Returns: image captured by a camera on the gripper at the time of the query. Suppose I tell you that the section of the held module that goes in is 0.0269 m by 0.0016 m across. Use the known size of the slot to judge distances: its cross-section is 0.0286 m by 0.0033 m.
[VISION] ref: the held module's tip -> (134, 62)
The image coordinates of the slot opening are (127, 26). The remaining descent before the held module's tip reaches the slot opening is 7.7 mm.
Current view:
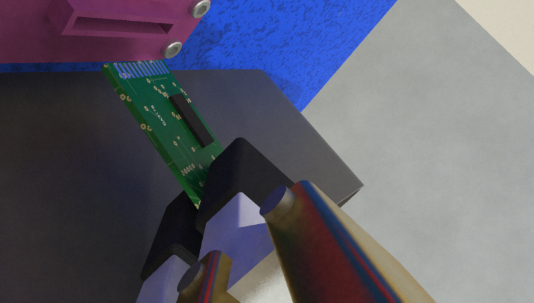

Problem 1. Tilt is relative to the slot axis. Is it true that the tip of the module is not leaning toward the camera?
No
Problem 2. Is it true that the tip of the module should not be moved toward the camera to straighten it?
Yes
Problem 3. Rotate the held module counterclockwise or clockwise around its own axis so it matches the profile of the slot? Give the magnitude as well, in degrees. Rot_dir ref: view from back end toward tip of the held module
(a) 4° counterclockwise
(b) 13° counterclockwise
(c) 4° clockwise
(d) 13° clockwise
b
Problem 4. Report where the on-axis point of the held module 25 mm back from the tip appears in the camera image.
(200, 158)
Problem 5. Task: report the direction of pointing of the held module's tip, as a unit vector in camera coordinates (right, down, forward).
[-0.56, -0.83, -0.06]
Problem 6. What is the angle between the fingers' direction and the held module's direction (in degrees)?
75°
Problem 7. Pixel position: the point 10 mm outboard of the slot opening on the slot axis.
(153, 58)
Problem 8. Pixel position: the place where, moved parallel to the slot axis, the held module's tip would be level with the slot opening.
(114, 37)
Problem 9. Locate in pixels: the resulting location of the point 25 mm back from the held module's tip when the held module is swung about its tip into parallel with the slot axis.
(203, 148)
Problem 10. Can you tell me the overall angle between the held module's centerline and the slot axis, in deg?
17°
